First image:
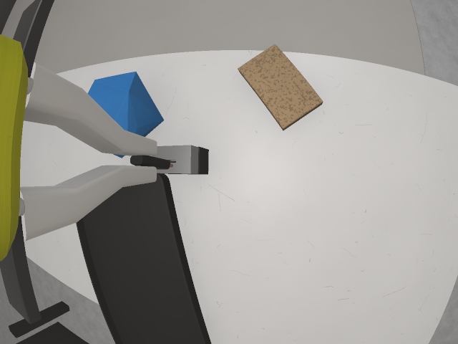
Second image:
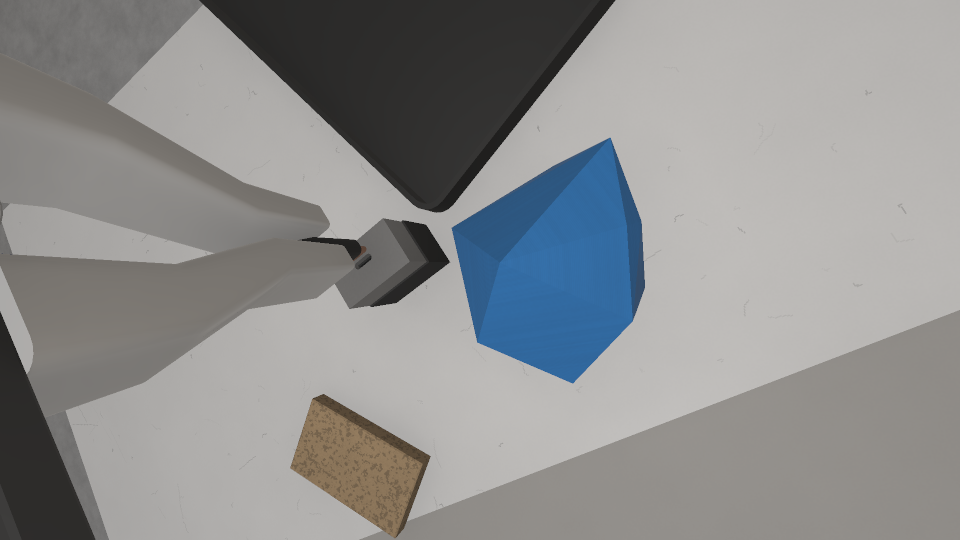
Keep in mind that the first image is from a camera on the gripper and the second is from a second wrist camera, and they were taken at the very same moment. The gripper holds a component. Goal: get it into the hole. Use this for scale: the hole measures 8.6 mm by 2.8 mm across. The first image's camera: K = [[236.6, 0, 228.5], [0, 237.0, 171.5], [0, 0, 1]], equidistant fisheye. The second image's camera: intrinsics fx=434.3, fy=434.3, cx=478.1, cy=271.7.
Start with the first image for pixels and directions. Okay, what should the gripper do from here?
Swing the component's tail end 3° toward the bottom of the picture and 3° nearer to the camera, pivoting on its tip. Shift the component 3.1 mm toward the top of the picture and 0.6 mm nearer to the camera. Then slide it straight in.

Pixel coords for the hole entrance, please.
(170, 161)

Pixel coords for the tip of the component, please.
(168, 165)

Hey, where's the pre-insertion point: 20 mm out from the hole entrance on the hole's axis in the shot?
(156, 160)

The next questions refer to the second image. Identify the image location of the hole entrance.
(363, 261)

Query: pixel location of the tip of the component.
(358, 253)

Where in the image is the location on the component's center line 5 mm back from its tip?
(351, 253)

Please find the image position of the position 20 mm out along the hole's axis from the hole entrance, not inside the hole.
(328, 261)

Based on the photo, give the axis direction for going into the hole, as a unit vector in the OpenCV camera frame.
[0.33, -0.02, 0.94]

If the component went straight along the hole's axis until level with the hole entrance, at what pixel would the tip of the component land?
(360, 253)

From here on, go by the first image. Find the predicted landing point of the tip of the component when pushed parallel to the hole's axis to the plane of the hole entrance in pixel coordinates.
(169, 165)
